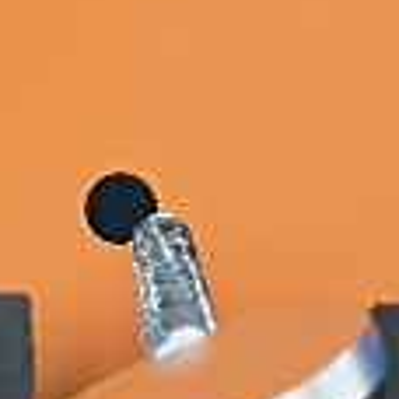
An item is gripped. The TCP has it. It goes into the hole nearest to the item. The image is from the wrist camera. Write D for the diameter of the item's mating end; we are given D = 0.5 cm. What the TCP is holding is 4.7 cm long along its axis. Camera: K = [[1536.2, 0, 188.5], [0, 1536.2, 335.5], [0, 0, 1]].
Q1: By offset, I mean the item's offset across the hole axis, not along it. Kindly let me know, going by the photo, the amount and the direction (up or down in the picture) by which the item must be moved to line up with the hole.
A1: Up, 3 mm
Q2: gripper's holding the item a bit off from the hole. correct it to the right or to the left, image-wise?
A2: to the left
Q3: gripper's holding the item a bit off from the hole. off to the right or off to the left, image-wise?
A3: to the right
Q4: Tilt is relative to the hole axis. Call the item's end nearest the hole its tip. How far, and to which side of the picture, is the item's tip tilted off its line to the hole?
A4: 3° to the left
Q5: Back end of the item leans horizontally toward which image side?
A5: Right
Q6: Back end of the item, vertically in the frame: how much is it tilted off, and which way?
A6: 20°, down
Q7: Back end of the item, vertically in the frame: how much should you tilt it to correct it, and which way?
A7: 20°, up
